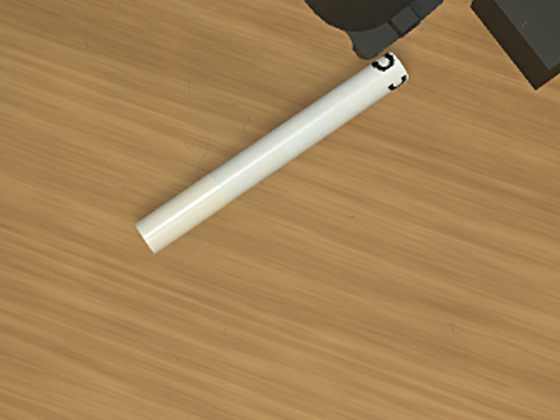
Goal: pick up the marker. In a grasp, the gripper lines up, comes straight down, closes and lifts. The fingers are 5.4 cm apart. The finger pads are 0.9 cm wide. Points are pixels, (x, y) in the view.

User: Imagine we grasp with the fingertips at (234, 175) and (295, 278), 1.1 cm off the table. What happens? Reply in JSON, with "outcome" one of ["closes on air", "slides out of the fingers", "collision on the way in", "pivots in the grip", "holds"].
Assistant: {"outcome": "collision on the way in"}
